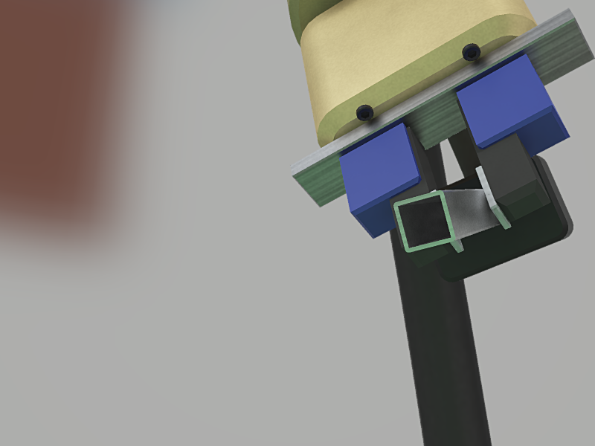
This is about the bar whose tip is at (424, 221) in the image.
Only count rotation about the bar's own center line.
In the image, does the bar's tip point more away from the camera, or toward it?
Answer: Toward

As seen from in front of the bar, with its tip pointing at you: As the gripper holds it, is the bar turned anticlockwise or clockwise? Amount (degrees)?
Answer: 12° clockwise

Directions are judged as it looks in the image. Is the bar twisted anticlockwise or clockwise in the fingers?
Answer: Clockwise

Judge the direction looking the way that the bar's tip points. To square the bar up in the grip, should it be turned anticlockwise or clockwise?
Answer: Clockwise

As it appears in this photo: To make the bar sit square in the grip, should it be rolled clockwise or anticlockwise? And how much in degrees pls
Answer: 12° anticlockwise
